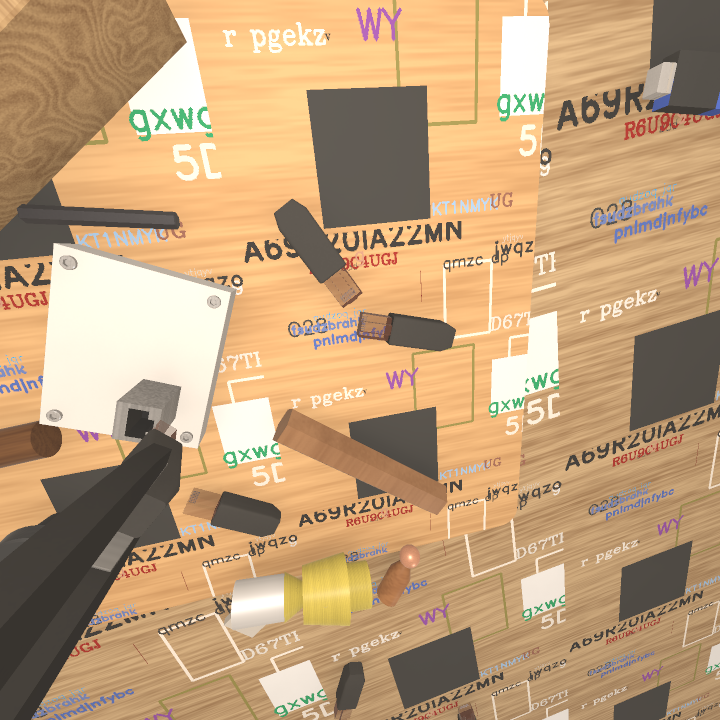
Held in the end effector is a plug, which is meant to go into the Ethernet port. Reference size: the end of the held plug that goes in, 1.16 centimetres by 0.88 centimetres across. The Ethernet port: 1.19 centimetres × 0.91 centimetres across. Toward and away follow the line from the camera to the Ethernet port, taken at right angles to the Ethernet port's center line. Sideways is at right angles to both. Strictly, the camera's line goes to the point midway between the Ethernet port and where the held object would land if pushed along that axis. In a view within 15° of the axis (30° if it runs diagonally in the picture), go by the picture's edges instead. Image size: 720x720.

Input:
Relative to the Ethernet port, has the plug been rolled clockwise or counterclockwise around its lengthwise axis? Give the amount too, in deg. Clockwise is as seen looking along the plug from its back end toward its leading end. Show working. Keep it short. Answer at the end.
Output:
Across its leading end, its midline runs from (146, 430) to (168, 443)
Matched to the Ethernet port, that would run from (143, 436) to (171, 437)
So it's rolled about 28° clockwise
=> Clockwise, 28°
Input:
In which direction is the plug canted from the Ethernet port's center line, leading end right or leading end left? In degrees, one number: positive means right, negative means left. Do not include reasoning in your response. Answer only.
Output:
-7
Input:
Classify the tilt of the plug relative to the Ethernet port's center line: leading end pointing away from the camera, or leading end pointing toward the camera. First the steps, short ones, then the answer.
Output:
Leading end at (157, 437)
30 mm back along its center line: (147, 475)
If it were straight, that would be at (116, 492)
The difference has a component of 25.8 px toward the camera
At about 3.24 px/mm, that's 25.8 / 3.24 = 8.0 mm
Its back end leans asin(8.0 / 30) = 15° that way, so its leading end points away from the camera
=> Away
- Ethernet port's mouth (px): (136, 423)
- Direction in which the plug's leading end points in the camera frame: [-0.44, -0.17, 0.88]
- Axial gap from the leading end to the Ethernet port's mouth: 6.1 mm
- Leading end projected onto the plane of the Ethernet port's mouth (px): (163, 428)
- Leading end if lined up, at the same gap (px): (129, 432)
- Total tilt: 17°
